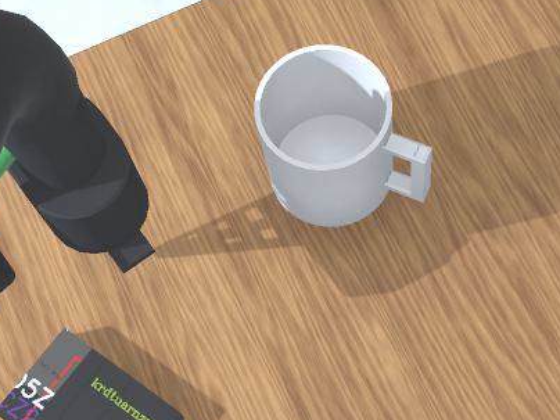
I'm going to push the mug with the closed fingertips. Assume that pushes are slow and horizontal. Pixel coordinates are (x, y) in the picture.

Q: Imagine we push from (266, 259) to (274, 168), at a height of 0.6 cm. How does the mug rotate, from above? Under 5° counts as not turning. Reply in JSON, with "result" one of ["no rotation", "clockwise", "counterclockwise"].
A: {"result": "clockwise"}
